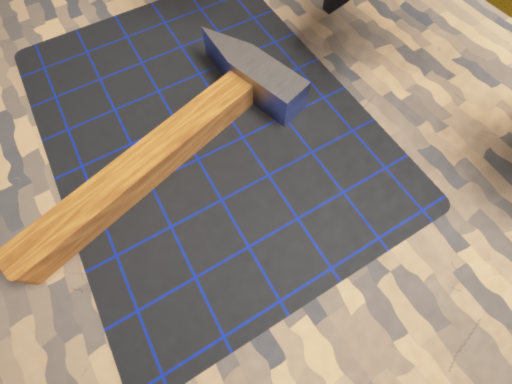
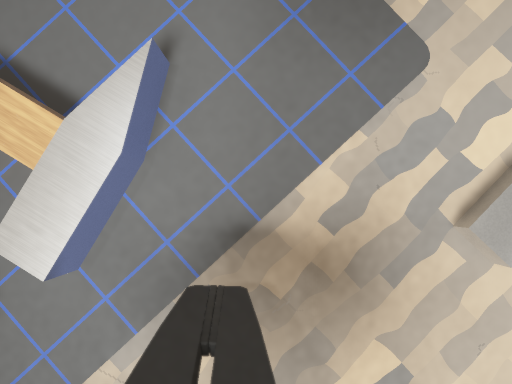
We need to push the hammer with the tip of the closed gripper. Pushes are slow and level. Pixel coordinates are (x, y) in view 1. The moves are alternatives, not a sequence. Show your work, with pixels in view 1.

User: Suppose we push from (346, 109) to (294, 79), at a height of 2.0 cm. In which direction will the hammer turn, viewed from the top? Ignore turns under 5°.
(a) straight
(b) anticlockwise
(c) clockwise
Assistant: Center of mass: (245, 86)
Looking along the push, its line passes 2.0 cm right of the center of mass.
Pushing on the right turns it counterclockwise.
Answer: b

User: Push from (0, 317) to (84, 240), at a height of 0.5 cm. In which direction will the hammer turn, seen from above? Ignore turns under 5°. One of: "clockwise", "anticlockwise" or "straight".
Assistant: Center of mass: (245, 86)
Looking along the push, its line passes 0.1 cm left of the center of mass.
That leaves almost no lever to turn it.
Answer: straight
